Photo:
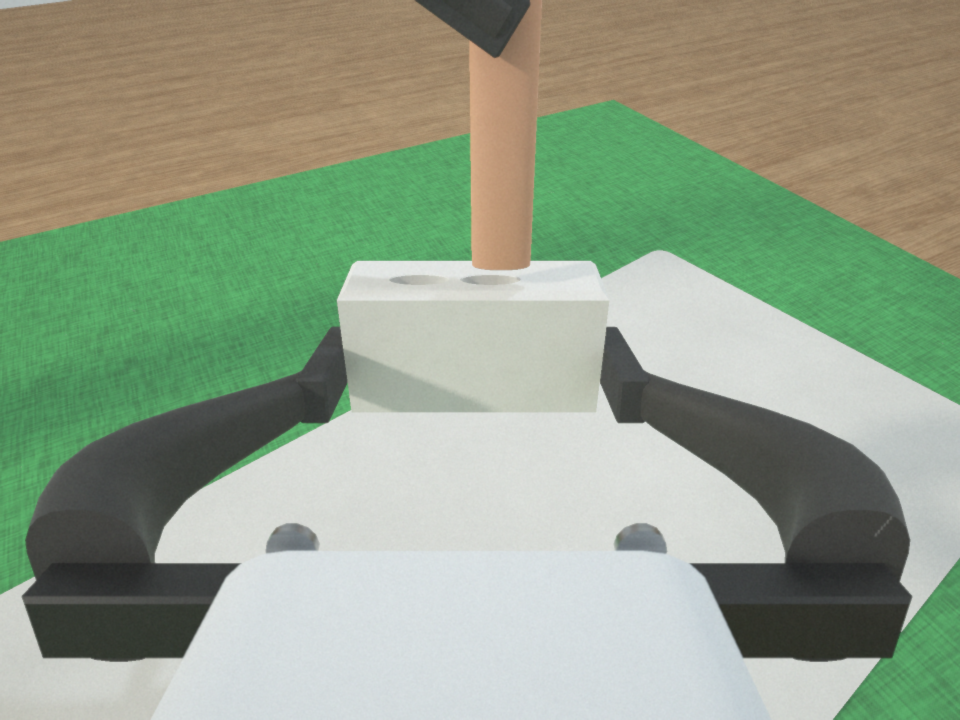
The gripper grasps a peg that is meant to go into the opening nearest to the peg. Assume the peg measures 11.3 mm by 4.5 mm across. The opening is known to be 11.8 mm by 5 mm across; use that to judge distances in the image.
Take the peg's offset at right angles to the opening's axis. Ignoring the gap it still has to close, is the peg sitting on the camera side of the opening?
Yes
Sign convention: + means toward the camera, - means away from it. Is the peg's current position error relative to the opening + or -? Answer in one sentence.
The error is +.
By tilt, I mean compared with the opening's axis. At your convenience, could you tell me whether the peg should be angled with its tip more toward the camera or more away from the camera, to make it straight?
Toward
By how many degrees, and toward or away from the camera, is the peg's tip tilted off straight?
2 degrees, away from the camera.
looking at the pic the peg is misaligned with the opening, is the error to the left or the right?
to the right
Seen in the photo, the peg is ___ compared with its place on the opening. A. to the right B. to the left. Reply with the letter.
A
